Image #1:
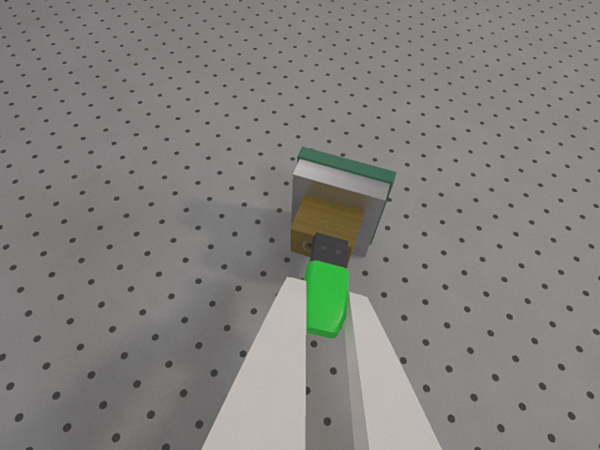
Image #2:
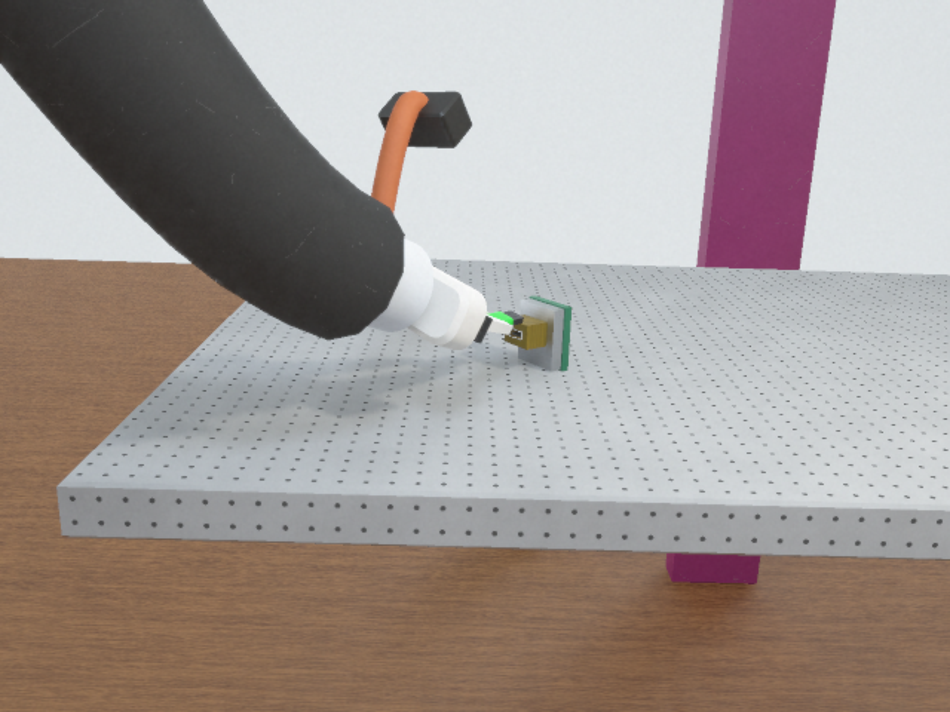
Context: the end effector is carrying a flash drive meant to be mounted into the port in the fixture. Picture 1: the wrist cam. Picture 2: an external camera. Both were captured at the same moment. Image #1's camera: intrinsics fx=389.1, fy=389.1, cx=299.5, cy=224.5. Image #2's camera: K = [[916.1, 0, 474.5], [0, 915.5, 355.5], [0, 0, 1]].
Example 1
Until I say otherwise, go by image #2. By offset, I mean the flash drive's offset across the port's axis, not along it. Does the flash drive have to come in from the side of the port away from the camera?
No
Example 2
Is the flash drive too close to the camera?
Yes.
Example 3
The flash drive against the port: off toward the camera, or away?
toward the camera
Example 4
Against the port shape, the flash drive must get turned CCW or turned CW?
CCW
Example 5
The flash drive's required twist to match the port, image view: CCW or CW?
CCW
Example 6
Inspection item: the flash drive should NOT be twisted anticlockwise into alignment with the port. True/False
False
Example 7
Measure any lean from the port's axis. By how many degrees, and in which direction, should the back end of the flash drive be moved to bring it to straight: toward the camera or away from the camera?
11°, away from the camera
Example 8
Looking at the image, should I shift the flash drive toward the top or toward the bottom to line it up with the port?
Shift it toward the bottom of the image.
